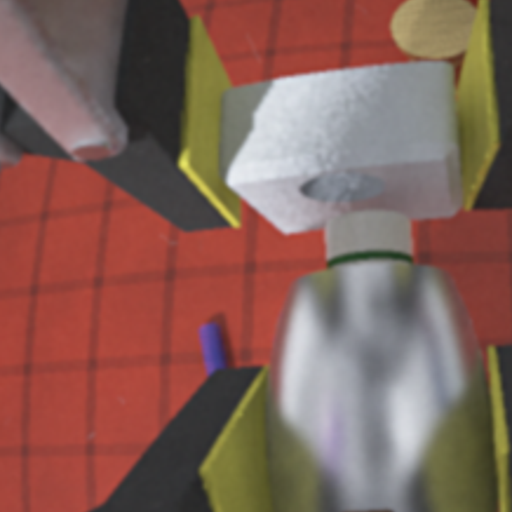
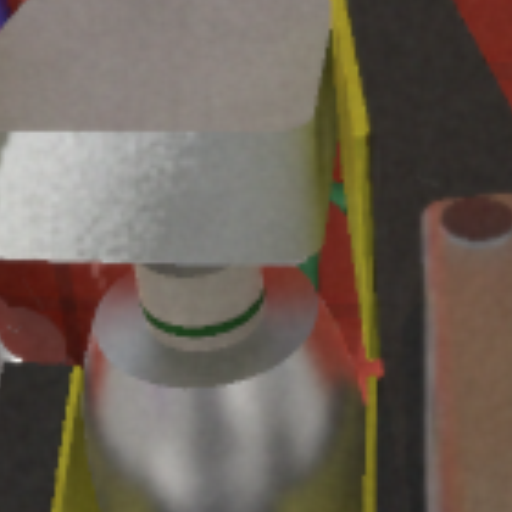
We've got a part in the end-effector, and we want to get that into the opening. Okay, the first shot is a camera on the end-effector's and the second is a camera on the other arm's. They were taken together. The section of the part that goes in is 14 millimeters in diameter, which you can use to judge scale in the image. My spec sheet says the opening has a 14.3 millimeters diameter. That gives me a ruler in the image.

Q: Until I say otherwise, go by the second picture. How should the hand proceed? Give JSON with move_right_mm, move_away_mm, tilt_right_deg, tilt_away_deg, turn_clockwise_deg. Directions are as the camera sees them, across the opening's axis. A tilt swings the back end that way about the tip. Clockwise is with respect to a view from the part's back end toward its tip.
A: {"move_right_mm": -4.1, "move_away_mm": -1.8, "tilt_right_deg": 0, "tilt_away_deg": 0, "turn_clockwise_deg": 0}
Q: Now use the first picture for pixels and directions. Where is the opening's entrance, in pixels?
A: (343,188)
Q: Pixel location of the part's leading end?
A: (368,222)
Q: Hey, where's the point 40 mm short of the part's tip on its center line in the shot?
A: (383,468)
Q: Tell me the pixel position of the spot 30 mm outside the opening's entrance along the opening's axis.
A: (351,372)
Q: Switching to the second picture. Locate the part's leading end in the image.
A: (193,240)
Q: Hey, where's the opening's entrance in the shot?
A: (150,214)
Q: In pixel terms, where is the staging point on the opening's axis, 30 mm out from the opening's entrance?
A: (189,416)
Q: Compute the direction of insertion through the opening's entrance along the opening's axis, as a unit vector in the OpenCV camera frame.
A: [-0.05, -0.91, -0.42]
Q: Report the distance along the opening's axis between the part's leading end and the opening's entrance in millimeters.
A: 5 mm
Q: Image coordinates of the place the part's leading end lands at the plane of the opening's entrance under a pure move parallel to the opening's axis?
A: (187,199)
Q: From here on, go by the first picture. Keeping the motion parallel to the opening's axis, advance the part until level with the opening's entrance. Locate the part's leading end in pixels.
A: (366,191)
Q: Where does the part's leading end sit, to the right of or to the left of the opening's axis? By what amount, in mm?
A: Right, 4 mm
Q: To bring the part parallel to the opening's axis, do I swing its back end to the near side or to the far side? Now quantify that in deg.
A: 0°
